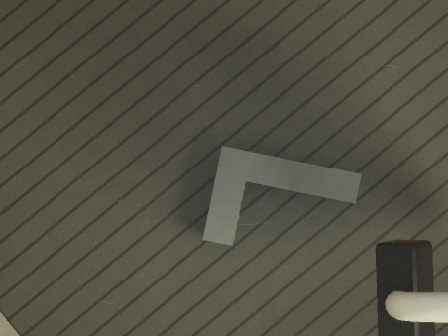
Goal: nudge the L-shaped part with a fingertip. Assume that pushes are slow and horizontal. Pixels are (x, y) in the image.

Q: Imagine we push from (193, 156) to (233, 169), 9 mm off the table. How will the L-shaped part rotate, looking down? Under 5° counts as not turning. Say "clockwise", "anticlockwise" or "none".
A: none
